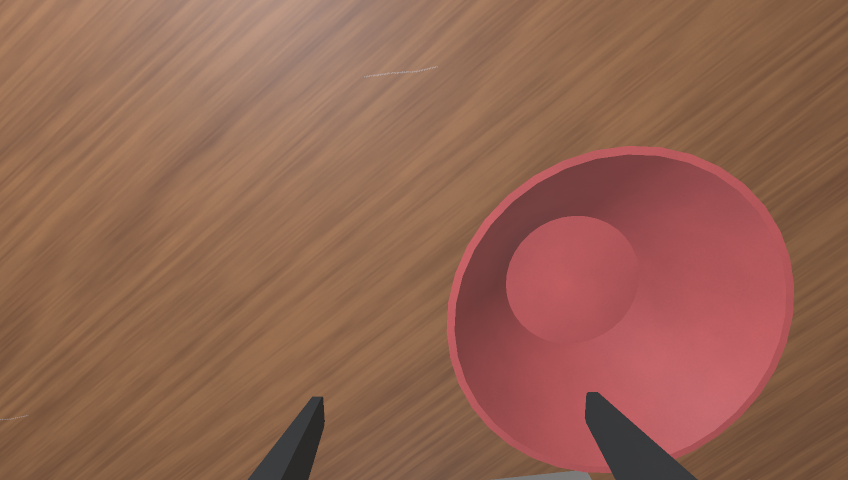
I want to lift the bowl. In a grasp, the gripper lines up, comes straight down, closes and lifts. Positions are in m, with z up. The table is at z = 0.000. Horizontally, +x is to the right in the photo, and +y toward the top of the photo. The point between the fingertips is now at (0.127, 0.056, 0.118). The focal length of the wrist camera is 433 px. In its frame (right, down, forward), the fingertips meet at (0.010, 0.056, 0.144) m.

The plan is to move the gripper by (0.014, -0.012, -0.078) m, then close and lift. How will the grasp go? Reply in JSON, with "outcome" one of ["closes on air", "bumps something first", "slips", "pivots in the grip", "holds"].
{"outcome": "pivots in the grip"}
